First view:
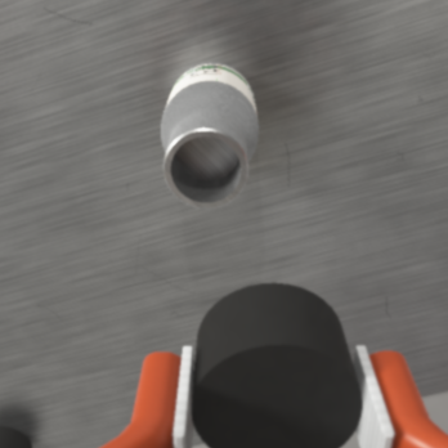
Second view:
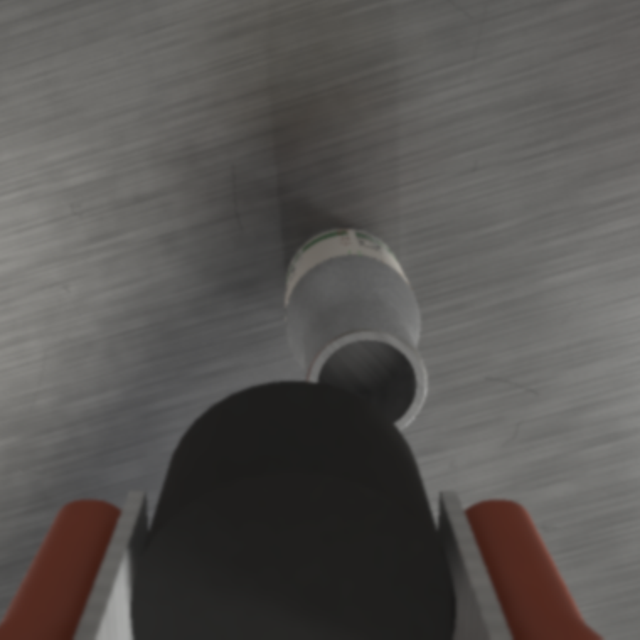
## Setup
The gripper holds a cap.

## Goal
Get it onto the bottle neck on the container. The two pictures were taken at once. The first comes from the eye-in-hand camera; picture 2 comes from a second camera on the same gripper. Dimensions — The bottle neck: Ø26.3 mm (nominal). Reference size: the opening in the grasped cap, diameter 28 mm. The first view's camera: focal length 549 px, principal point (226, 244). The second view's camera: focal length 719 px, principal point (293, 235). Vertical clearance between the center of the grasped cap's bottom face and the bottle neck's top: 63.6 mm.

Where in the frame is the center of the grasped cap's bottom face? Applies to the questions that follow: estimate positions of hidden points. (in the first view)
(269, 343)

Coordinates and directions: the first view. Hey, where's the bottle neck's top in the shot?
(205, 170)

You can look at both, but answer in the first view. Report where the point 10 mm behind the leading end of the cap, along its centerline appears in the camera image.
(273, 375)

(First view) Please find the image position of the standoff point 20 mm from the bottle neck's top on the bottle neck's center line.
(203, 197)

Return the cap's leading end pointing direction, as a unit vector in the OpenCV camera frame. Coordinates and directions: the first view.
[0.00, -0.48, 0.88]

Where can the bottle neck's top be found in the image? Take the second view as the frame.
(366, 386)

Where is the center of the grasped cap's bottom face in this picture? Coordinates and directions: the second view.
(293, 497)

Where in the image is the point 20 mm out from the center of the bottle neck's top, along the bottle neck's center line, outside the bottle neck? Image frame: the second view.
(377, 433)

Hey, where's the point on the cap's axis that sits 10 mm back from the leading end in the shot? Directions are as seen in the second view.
(293, 550)

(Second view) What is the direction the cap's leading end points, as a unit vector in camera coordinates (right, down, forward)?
[0.00, -0.24, 0.97]

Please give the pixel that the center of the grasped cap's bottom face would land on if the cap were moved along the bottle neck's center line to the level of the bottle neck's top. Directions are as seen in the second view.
(293, 318)

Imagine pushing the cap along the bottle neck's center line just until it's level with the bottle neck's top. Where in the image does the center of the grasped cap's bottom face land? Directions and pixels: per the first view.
(256, 215)

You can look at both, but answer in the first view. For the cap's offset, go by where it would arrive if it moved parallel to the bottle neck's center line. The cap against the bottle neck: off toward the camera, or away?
away

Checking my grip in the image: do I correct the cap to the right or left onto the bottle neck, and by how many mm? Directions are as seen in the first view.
Left, 16 mm

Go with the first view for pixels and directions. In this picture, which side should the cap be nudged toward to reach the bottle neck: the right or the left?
It should be nudged toward the left.

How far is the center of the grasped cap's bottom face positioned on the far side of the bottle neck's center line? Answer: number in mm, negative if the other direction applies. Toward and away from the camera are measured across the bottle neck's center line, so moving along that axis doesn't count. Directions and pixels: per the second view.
-17

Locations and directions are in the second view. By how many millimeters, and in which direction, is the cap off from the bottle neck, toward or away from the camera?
17 mm toward the camera

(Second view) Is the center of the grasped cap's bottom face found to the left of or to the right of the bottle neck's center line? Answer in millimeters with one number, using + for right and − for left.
-14

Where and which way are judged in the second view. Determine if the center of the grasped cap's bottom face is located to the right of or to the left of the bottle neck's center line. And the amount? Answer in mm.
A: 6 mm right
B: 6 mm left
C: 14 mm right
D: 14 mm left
D
